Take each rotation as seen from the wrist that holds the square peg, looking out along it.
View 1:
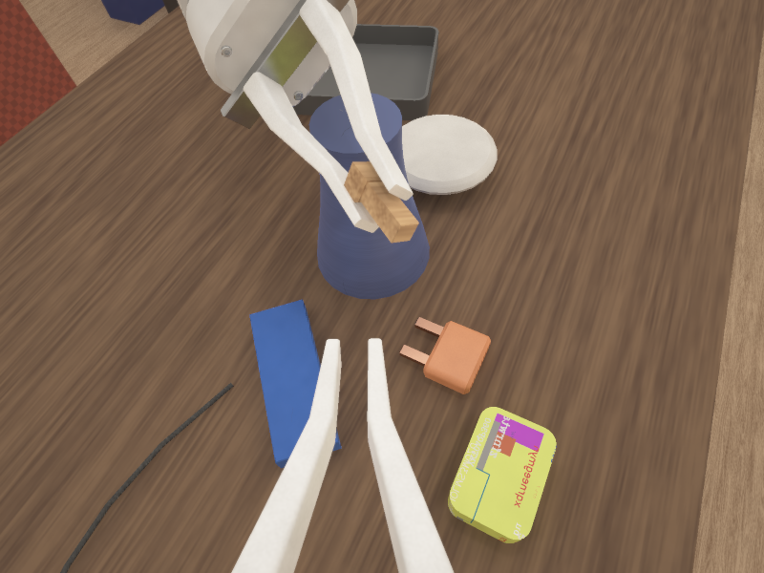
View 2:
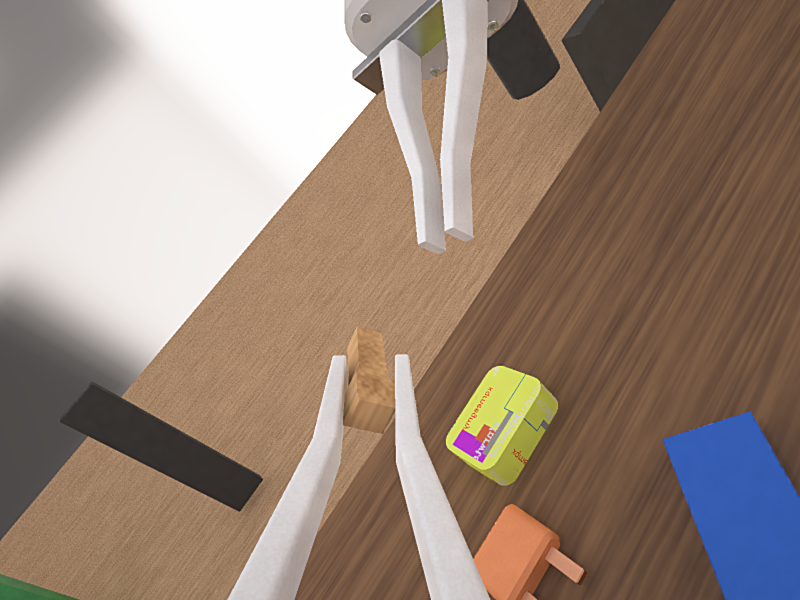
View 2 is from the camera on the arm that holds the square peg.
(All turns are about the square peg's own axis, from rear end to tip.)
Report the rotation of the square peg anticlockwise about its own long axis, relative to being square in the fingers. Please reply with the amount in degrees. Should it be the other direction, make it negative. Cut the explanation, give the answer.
-23

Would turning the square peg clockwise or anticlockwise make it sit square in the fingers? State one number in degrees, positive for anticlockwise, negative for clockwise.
+23
